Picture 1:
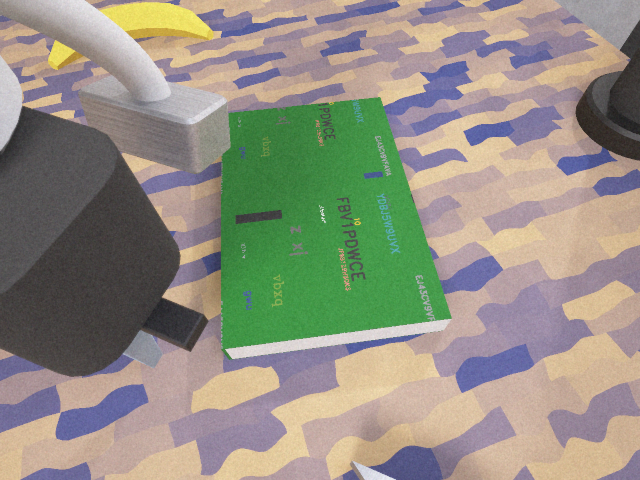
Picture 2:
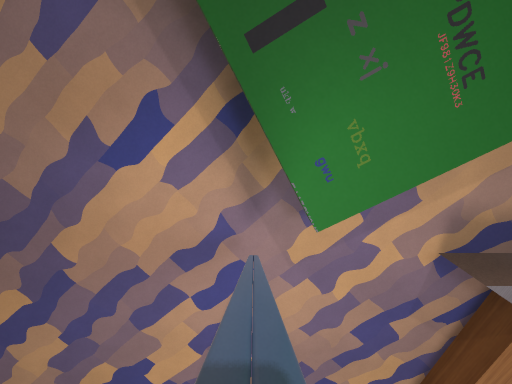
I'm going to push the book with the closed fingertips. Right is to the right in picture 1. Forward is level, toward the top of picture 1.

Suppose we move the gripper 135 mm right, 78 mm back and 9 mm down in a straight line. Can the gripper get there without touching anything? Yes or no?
No
